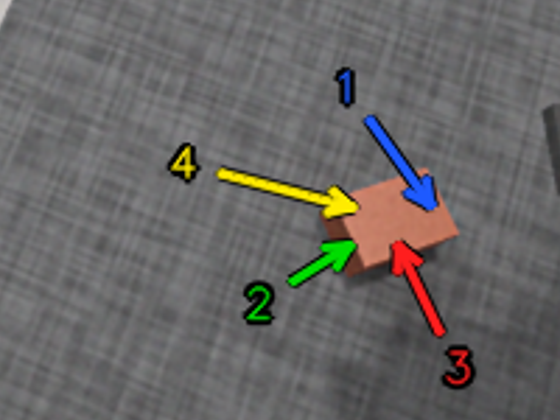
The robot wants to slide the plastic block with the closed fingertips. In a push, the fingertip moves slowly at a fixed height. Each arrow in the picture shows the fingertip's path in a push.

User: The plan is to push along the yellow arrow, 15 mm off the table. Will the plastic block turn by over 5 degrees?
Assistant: No.
